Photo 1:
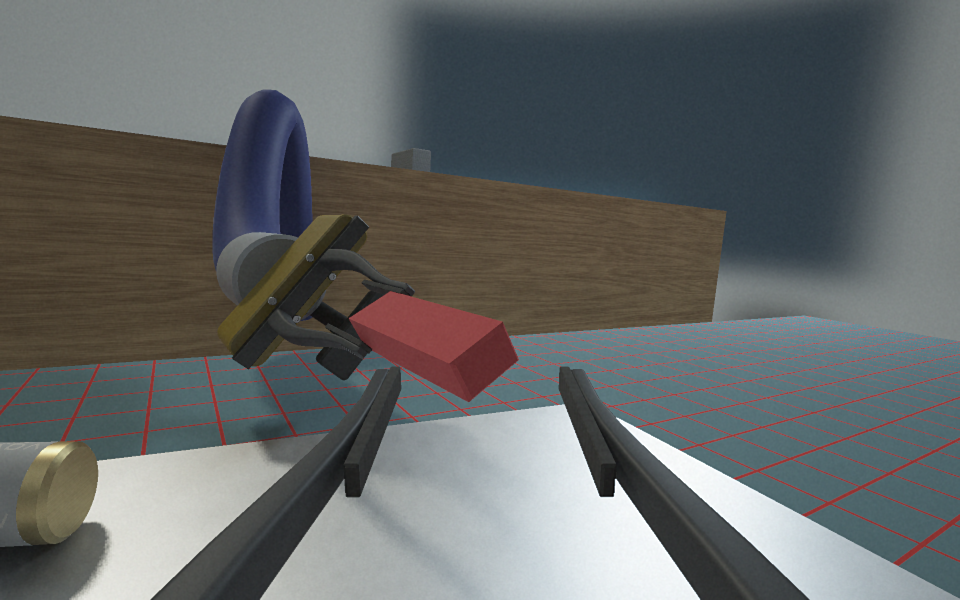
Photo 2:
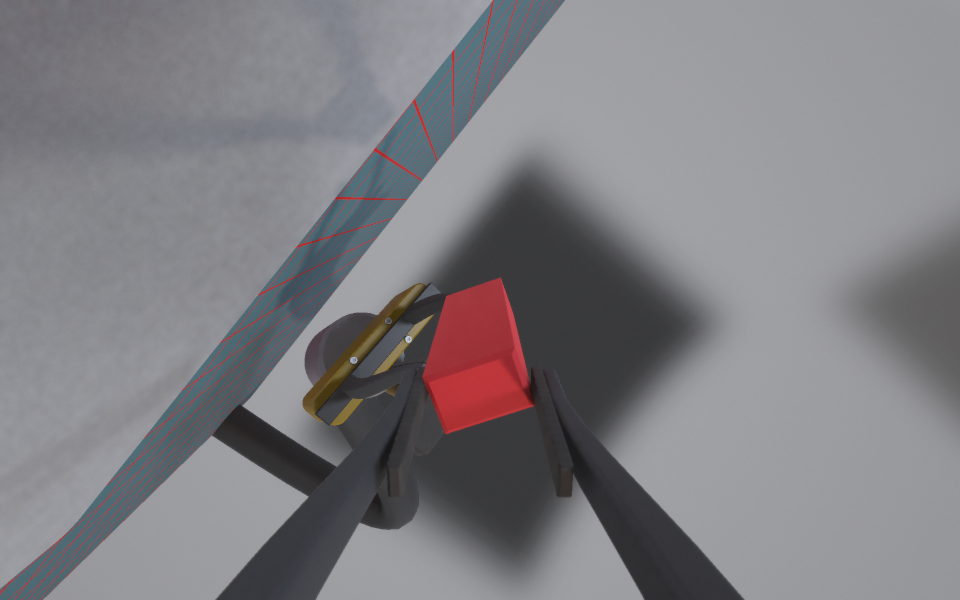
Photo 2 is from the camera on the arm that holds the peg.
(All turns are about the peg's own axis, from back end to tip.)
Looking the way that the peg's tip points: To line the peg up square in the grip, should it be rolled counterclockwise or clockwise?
clockwise
